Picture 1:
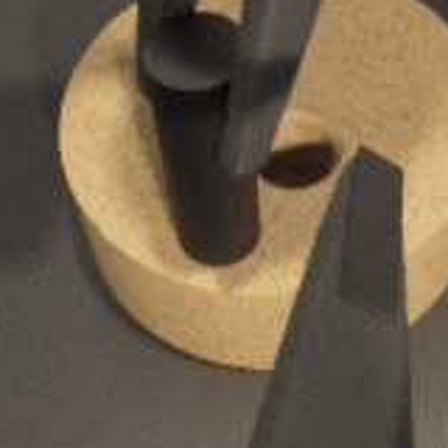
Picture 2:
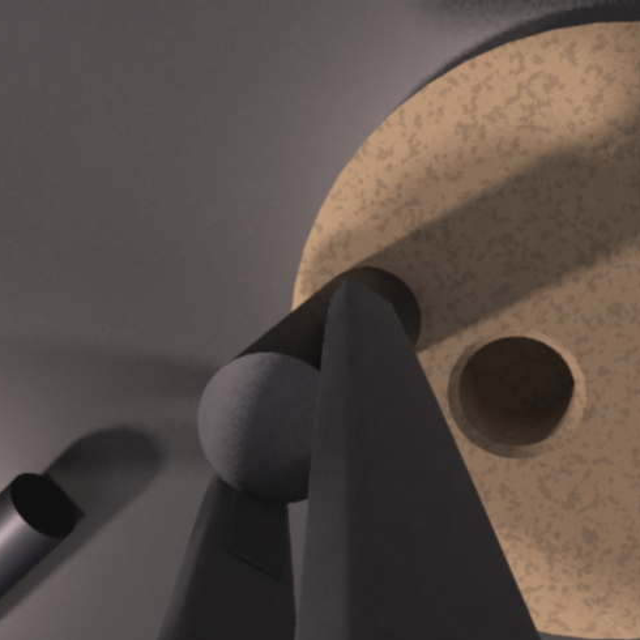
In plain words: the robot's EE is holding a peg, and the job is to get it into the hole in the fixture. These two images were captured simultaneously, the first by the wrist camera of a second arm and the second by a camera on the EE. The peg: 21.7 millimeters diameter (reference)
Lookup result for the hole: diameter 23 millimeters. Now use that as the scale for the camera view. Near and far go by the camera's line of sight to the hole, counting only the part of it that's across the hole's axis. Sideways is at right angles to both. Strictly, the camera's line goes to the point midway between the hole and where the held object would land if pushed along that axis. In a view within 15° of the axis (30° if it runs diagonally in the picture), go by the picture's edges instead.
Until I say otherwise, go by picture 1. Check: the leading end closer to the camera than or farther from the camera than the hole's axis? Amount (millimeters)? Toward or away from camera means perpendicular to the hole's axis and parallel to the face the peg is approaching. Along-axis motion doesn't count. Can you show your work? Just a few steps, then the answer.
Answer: Picture 1: leading end at (218, 230), hole at (293, 149)
Picture 2: leading end at (367, 320), hole at (515, 394)
Let g be the gap along the axis, d the offset away from picture 1's camera, and s the offset to the right in picture 1
s ≈ -21.6 mm
In picture 1 it looks -19.6 mm out along the axis: 0.61 g + 0.79 d + 0.05 s = -19.6
In picture 2 it looks -30.9 mm across the axis (right is positive): 0.93 d + 0.36 s = -30.9
Solving: g = 1.8 mm, d = -24.9 mm
=> closer, 24.9 mm

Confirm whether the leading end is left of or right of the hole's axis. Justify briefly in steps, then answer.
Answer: Leading end at (218, 230), hole at (293, 149)
Gap along the axis ≈ 1.7 mm
Pushed straight in, it lands at (219, 234)
Its miss has a component of 82.1 px left
Scale that way ≈ 3.81 px/mm
Offset = 82.1 / 3.81 = 21.5 mm
=> left
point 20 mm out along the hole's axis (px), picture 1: (291, 101)
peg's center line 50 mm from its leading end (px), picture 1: (201, 103)
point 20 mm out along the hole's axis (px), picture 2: (510, 426)
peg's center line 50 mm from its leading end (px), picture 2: (304, 393)
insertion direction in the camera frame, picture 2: [0.25, -0.28, 0.93]
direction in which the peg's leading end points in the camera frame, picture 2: [0.26, -0.29, 0.92]
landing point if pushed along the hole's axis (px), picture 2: (368, 318)
